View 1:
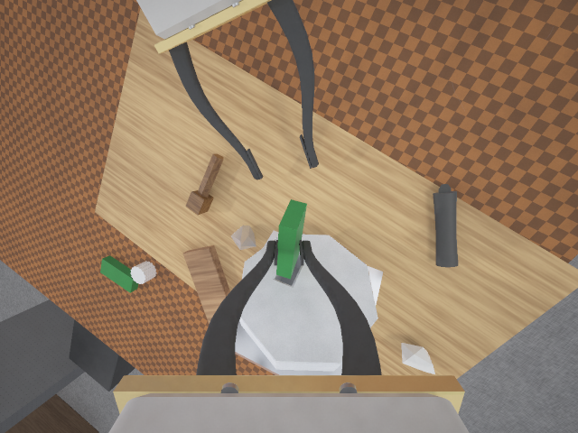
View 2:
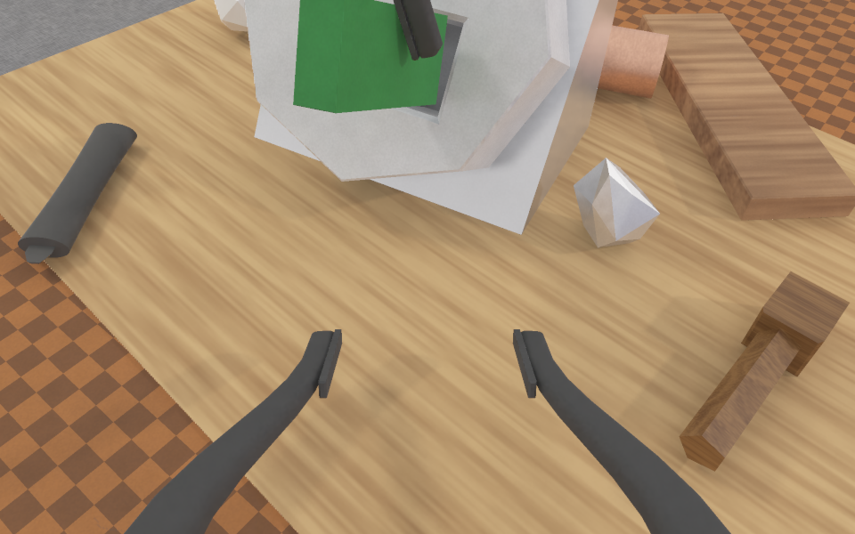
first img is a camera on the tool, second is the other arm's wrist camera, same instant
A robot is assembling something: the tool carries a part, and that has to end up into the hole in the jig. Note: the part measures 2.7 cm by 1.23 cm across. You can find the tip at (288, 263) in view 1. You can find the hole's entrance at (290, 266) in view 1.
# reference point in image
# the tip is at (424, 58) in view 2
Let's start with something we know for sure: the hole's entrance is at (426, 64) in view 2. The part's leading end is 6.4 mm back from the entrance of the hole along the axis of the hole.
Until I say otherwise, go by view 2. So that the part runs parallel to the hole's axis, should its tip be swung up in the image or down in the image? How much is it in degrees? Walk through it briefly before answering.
Tip at (424, 58)
50 mm back along its center line: (343, 53)
If it were straight, that would be at (347, 36)
The difference has a component of 17.2 px down in the image
At about 4.13 px/mm, that's 17.2 / 4.13 = 4.2 mm
Its rear end leans asin(4.2 / 50) = 5° that way, so its tip points up in the image
=> 5° down
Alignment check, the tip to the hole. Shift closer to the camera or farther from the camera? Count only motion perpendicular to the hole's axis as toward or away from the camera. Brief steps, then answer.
View 2: tip at (424, 58), hole at (426, 64)
View 1: tip at (288, 263), hole at (290, 266)
Let g be the gap along the axis, d the offset away from view 2's camera, and s the offset downward in view 2
s ≈ -1.6 mm
In view 2 it looks 1.1 mm out along the axis: 0.39 g + 0.92 d + 0.01 s = 1.1
In view 1 it looks 2.1 mm out along the axis: 0.47 g - 0.29 d + 0.83 s = 2.1
Solving: g = 6.4 mm, d = -1.5 mm
=> farther
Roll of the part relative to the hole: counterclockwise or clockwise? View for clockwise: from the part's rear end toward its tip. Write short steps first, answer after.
Across its tip, its midline runs from (419, 101) to (430, 13)
Matched to the hole, that would run from (414, 100) to (434, 14)
So it's rolled about 7° counterclockwise
=> counterclockwise
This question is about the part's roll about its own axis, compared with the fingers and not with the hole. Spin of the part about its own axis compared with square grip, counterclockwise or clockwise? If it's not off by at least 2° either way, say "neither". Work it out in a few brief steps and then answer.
Across its tip, its midline runs from (419, 101) to (430, 13)
Square in the fingers, that would run from (430, 101) to (418, 13)
So it's rolled about 17° clockwise
=> clockwise
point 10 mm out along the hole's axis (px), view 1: (290, 260)
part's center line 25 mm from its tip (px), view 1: (290, 246)
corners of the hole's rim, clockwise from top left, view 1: (289, 249), (305, 255), (291, 285), (274, 277)
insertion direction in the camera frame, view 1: [-0.02, 0.63, 0.77]
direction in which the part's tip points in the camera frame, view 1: [-0.06, 0.69, 0.72]
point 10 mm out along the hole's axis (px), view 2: (414, 61)
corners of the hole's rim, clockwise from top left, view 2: (417, 10), (461, 22), (435, 117), (393, 103)
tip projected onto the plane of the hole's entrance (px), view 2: (431, 60)
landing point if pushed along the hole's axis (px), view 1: (288, 267)
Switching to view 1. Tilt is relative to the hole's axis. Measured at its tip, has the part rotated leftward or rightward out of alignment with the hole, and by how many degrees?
Leftward, 2°
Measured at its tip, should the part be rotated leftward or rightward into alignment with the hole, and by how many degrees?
Rightward, 2°
